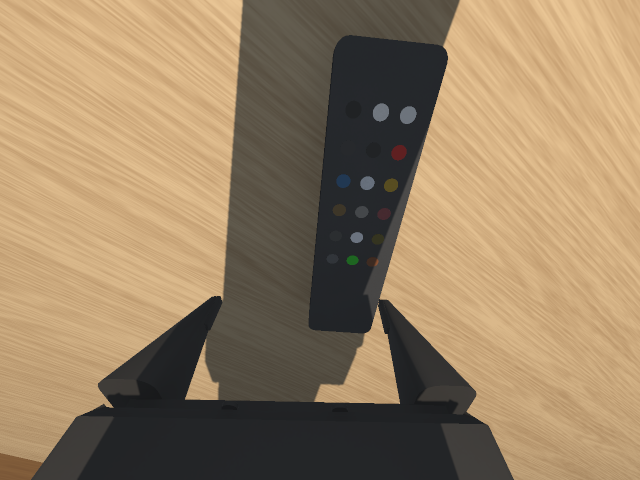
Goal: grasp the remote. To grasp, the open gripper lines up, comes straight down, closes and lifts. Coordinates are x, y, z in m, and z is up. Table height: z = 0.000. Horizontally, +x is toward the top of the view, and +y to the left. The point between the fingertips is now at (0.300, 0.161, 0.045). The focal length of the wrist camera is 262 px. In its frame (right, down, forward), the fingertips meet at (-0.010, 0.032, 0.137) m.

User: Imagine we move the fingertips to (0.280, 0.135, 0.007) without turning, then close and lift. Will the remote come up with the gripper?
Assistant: Yes
